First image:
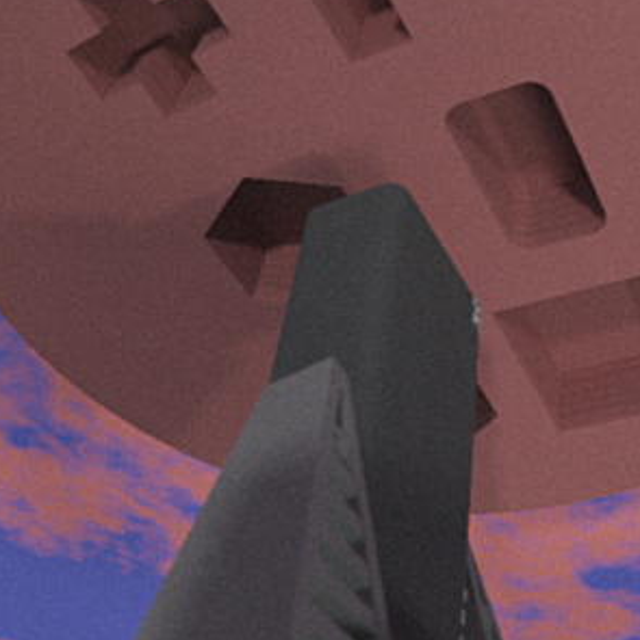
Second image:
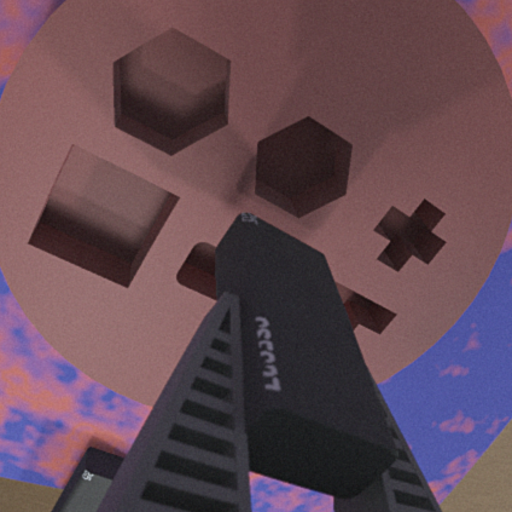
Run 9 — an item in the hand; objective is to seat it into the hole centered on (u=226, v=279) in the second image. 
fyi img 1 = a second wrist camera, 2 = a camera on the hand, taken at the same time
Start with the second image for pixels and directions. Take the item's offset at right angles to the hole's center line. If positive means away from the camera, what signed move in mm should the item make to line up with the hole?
+14.5 mm
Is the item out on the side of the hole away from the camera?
No
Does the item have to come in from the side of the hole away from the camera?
No
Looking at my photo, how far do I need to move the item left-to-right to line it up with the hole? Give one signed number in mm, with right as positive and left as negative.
-14.6 mm
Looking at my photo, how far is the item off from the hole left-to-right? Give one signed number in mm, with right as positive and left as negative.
+14.6 mm
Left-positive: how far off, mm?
-14.6 mm
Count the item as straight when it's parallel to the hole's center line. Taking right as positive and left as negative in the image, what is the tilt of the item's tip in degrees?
2°
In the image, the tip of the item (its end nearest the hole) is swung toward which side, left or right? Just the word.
right
